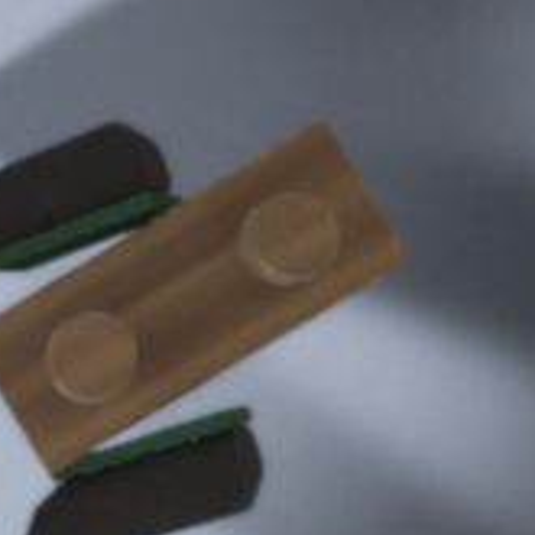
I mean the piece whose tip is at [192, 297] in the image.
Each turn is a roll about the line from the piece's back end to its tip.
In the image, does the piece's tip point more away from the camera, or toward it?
toward
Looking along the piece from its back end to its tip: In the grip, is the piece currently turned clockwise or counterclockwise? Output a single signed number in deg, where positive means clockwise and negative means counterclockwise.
+13
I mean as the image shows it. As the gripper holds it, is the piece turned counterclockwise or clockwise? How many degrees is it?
counterclockwise, 13°
